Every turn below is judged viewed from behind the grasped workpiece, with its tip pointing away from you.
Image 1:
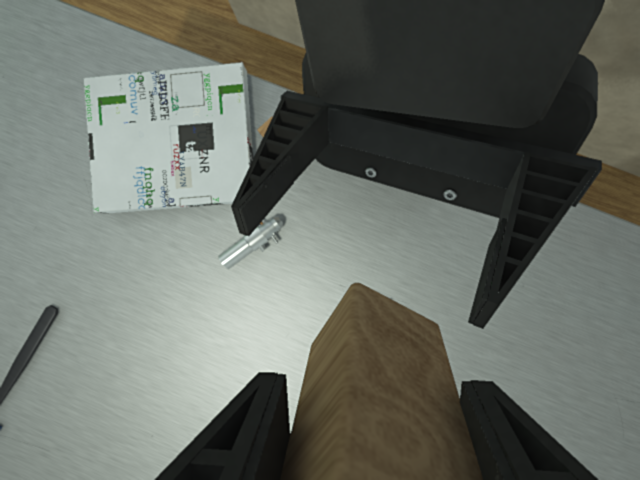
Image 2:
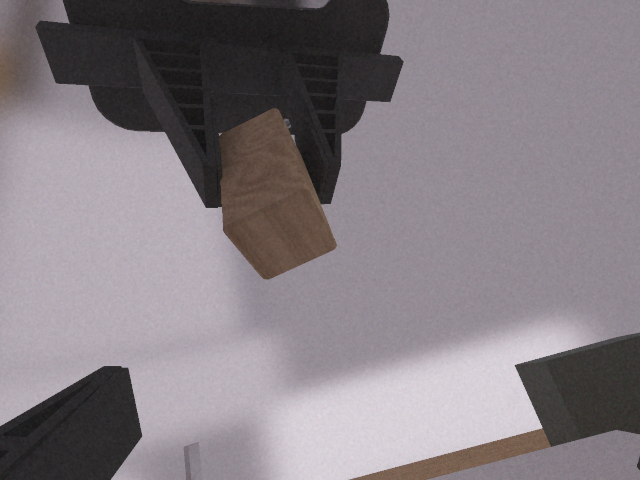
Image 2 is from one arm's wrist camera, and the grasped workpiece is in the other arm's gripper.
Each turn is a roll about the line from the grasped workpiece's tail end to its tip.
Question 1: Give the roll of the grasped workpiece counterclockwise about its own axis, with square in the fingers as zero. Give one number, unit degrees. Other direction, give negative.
-30
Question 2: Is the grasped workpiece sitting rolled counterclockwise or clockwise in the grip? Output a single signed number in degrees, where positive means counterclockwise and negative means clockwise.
-30
